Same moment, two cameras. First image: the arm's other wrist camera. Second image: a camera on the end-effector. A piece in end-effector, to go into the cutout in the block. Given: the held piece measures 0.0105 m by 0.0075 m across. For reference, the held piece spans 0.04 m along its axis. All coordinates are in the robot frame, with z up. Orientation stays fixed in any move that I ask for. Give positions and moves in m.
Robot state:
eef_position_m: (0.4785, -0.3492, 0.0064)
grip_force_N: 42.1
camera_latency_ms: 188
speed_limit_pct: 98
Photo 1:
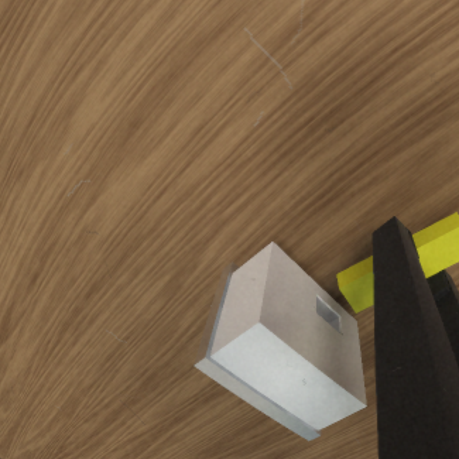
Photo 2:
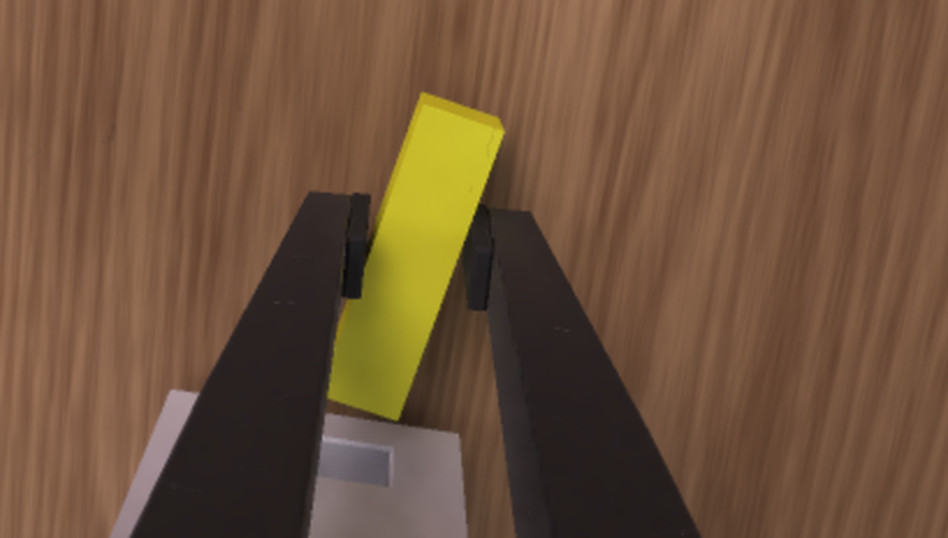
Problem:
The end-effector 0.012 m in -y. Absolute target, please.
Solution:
(0.4785, -0.3612, 0.0064)
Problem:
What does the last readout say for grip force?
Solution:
42.1 N
